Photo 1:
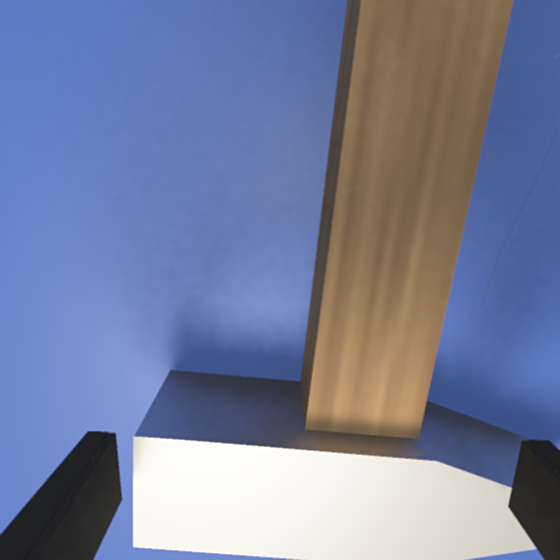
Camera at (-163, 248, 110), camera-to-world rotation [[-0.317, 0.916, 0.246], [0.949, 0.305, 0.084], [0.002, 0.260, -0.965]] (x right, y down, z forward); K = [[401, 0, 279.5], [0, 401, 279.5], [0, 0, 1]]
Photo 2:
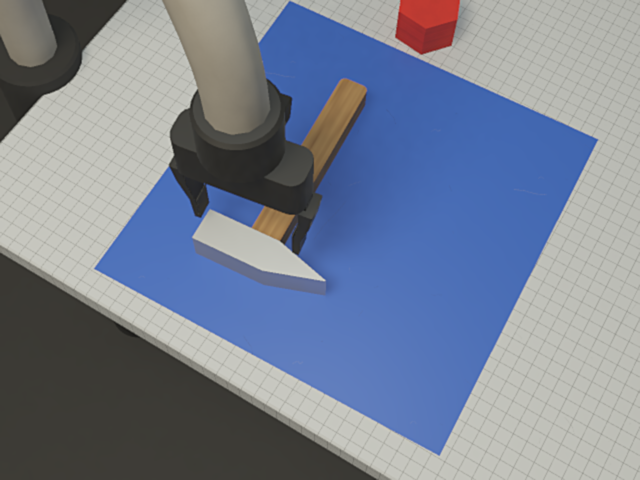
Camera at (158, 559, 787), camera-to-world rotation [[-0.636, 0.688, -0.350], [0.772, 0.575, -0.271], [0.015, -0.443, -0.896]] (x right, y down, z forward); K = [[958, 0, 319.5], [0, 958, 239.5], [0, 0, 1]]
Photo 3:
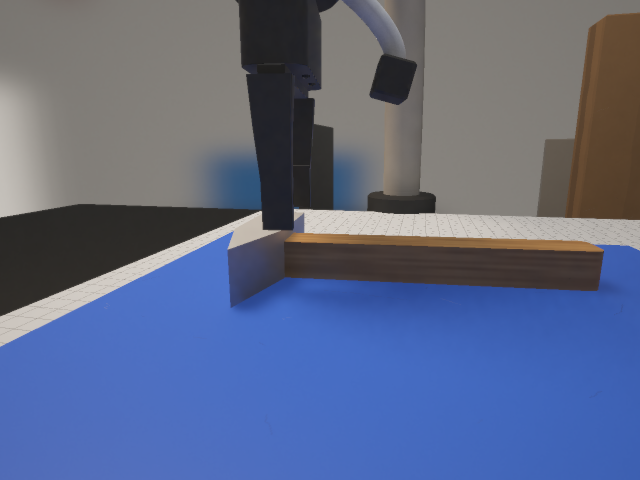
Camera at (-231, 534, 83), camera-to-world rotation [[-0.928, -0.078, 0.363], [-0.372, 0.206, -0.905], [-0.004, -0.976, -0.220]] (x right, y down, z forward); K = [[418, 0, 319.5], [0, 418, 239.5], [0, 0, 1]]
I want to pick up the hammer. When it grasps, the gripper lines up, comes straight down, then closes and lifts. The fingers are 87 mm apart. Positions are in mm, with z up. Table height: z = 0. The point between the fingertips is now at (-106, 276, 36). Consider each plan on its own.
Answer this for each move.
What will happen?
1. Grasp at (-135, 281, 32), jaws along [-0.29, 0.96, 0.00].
The fingers miss it, and close on air.
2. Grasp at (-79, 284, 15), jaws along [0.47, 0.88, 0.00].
A finger hits the hammer on the way in.
